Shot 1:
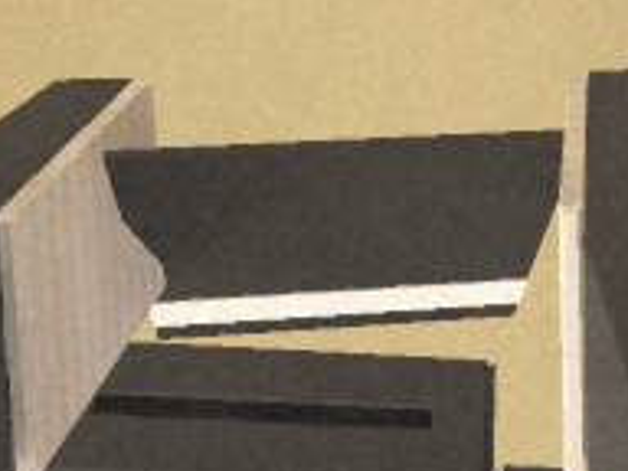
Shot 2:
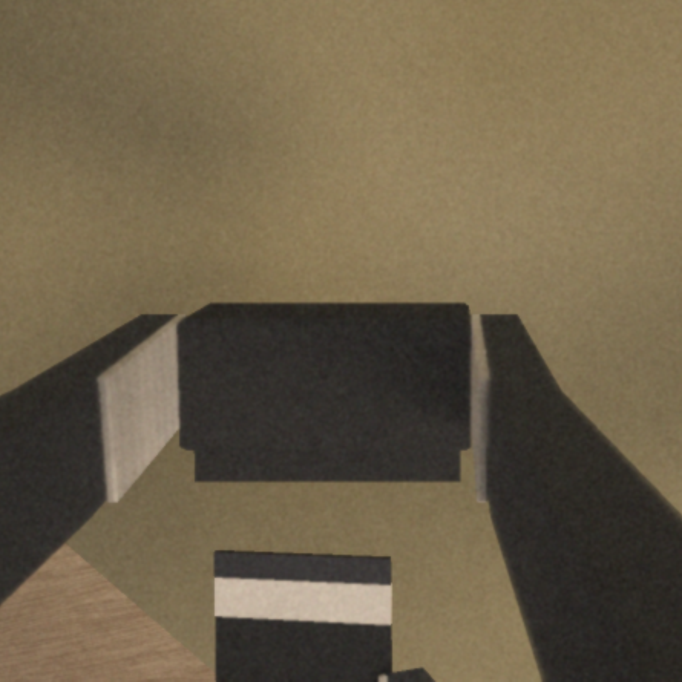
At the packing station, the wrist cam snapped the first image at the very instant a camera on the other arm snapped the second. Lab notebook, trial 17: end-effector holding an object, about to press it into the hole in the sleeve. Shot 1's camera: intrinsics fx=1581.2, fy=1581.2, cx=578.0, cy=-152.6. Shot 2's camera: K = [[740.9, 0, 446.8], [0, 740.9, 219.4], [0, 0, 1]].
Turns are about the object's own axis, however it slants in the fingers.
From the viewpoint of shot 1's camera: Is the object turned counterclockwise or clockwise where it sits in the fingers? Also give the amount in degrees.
Counterclockwise, 5.6 degrees
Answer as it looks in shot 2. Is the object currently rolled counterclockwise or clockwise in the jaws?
Clockwise
